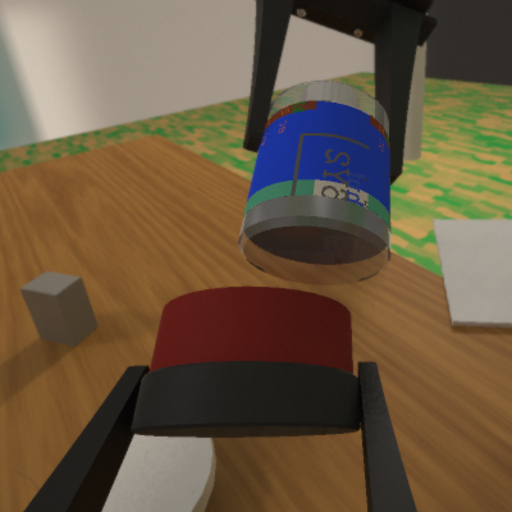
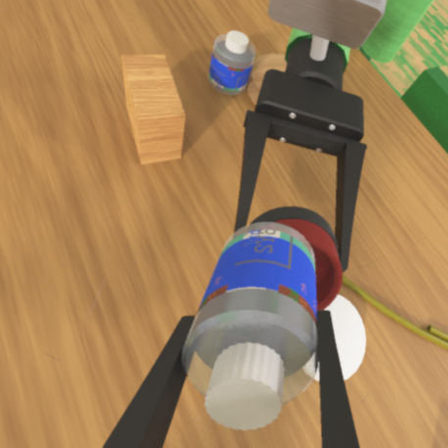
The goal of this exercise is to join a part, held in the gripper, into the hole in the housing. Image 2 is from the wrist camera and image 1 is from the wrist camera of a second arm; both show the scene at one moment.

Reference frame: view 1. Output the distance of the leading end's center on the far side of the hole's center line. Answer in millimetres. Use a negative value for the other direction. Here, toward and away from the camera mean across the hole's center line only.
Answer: -23.1
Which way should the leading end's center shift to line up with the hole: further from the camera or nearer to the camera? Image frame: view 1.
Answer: further
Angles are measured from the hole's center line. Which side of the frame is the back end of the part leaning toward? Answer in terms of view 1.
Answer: Right
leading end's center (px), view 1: [313, 259]
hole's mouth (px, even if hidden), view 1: [259, 316]
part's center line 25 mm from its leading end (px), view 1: [320, 192]
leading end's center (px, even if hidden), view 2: [268, 260]
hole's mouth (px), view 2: [290, 282]
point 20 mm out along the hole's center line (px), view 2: [292, 309]
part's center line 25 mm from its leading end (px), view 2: [262, 296]
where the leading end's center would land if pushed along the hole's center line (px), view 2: [269, 246]
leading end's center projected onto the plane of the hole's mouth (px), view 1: [313, 296]
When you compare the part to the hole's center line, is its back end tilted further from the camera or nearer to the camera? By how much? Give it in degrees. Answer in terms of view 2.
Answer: 0 degrees
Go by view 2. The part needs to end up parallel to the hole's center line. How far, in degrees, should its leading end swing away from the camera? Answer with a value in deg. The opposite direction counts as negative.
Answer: 0
